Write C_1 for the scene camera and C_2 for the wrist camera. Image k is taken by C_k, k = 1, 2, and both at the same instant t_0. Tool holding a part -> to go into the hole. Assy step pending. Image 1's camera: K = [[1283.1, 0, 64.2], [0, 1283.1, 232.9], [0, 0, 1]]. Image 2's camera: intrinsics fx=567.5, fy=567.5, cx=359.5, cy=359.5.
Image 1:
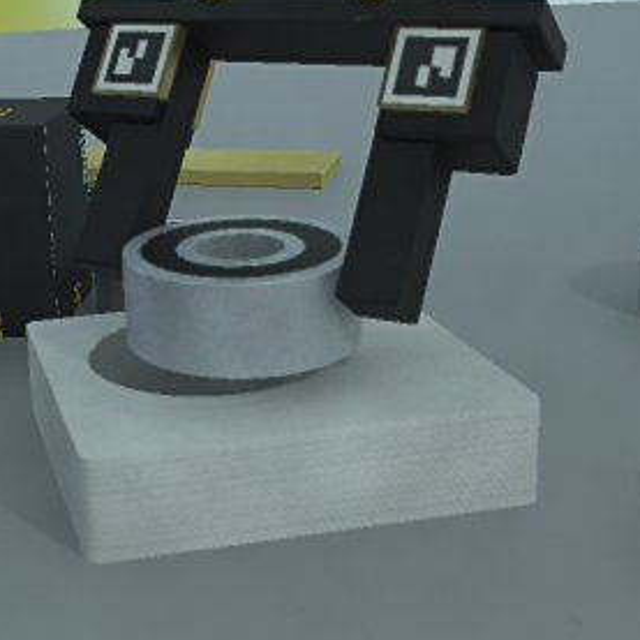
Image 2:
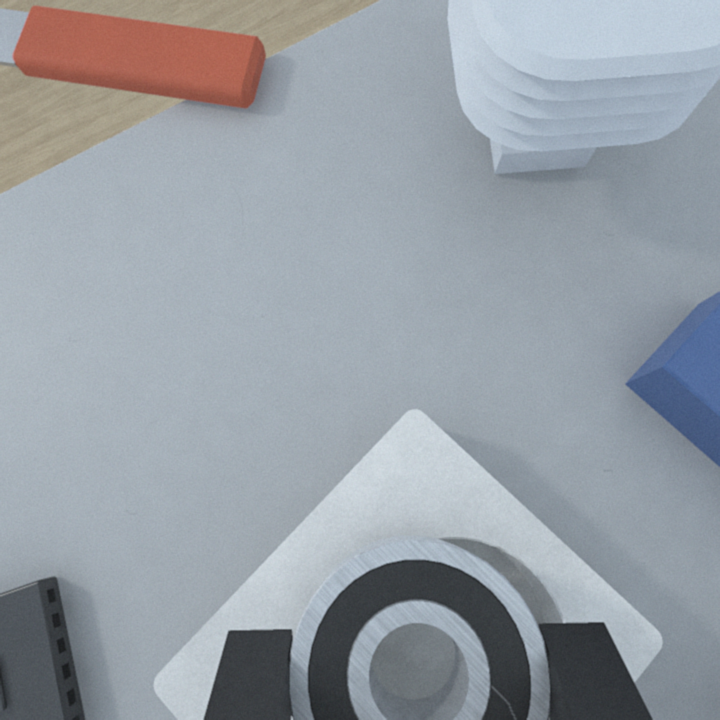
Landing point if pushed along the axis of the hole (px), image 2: (410, 644)
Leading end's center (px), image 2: (412, 651)
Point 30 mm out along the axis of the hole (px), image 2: (486, 701)
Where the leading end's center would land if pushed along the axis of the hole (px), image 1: (243, 362)
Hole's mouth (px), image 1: (202, 351)
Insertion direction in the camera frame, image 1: [0.06, 0.96, 0.26]
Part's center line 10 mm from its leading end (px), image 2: (415, 664)
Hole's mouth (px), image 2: (459, 652)
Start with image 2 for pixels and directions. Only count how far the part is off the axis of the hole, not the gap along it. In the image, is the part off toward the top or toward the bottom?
Top
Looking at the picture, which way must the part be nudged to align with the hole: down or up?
Down
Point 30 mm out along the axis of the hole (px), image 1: (197, 209)
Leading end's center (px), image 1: (243, 333)
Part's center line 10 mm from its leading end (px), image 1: (241, 285)
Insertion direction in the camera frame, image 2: [0.03, 0.24, 0.97]
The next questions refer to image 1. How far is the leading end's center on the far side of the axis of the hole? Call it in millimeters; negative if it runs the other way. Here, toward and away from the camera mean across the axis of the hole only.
-6.7
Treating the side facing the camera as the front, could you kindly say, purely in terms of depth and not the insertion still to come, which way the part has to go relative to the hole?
Toward the back
